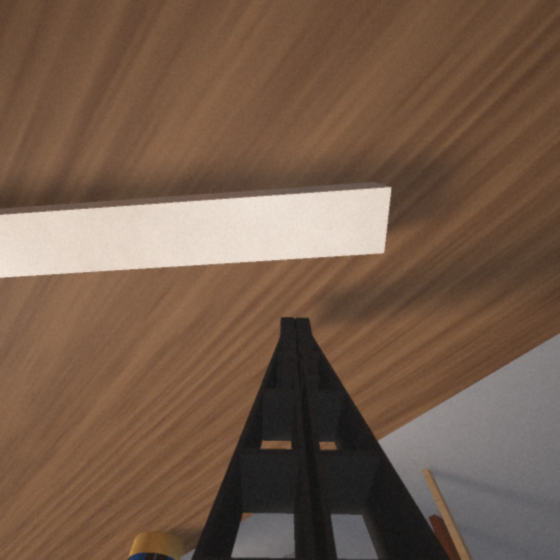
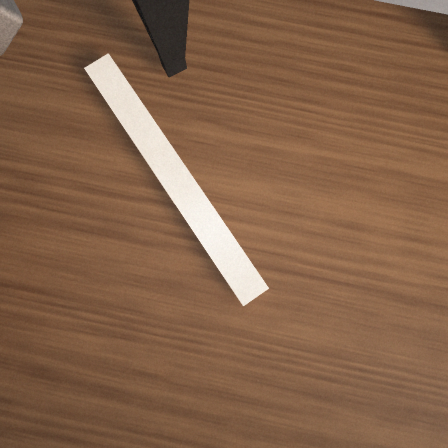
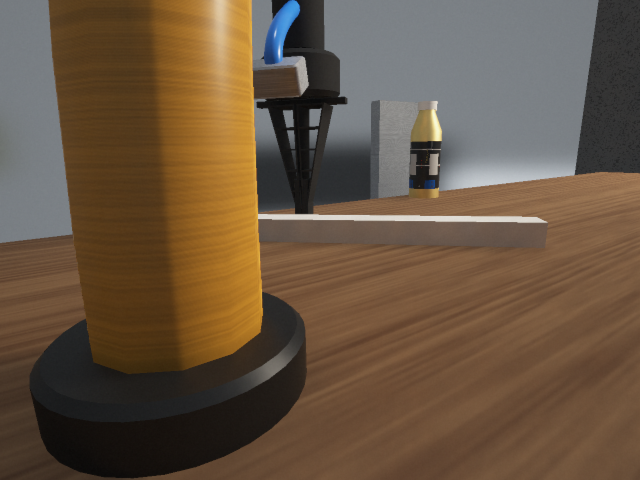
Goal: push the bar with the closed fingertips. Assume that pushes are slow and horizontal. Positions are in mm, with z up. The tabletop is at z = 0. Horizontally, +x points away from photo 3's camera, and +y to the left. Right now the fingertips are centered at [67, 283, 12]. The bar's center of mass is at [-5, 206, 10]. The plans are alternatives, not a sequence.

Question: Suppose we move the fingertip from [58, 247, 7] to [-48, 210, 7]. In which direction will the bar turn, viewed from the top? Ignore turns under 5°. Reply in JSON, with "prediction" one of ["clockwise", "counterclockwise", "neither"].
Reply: {"prediction": "counterclockwise"}

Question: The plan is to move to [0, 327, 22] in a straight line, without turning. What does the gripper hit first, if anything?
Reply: The bar

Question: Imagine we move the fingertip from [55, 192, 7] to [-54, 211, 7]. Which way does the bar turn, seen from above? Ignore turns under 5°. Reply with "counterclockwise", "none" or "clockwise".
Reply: clockwise
